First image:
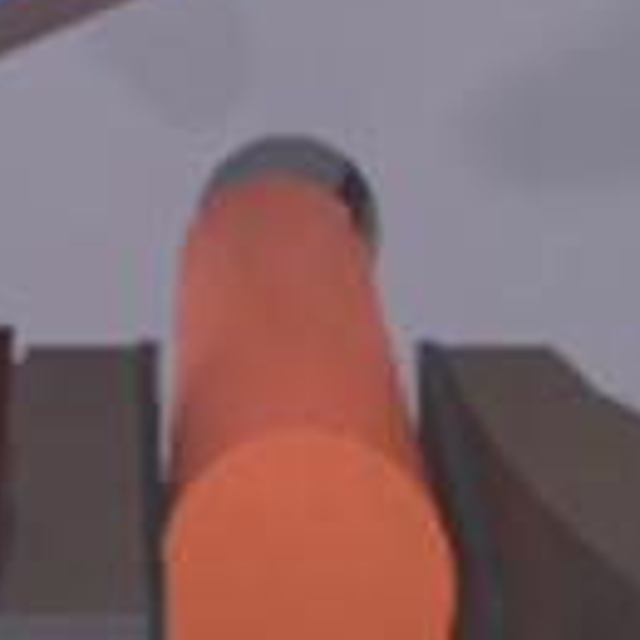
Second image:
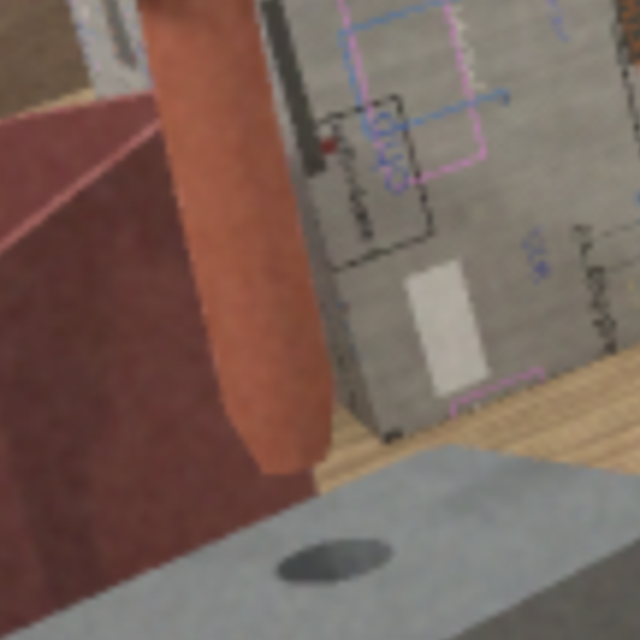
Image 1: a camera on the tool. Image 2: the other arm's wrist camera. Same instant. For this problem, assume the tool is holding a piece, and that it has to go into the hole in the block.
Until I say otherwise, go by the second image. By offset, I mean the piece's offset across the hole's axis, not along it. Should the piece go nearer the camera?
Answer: Yes
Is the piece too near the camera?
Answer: No
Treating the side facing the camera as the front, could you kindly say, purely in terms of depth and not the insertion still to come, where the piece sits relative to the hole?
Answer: Behind it
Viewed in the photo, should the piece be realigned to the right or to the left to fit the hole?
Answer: Right
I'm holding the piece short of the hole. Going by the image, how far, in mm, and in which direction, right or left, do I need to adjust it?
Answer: 1.9 mm, right
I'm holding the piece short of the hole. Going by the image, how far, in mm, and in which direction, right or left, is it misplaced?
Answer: 1.9 mm, left
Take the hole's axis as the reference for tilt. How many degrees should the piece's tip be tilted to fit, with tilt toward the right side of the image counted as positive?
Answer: -3°
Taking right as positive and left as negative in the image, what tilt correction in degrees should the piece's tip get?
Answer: -3°
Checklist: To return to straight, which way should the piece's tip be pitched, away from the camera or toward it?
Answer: The tip should be pitched 2° away from the camera.
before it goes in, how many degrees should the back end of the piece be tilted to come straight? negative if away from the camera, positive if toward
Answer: +2°
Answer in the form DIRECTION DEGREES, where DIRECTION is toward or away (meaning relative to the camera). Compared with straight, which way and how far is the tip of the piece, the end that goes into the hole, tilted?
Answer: toward 2
